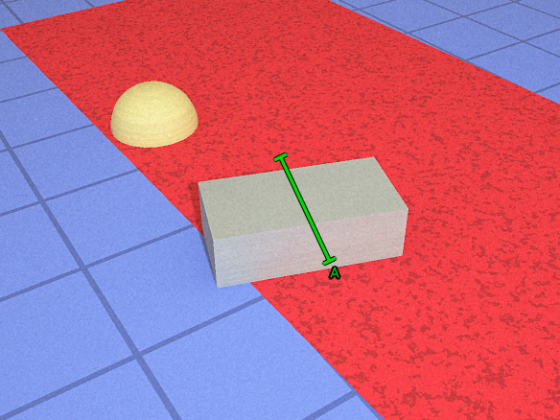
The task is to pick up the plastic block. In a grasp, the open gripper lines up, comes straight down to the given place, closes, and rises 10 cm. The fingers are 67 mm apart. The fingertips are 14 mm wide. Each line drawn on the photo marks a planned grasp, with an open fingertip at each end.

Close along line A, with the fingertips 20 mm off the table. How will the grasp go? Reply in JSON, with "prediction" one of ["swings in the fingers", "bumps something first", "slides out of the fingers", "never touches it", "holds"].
{"prediction": "holds"}
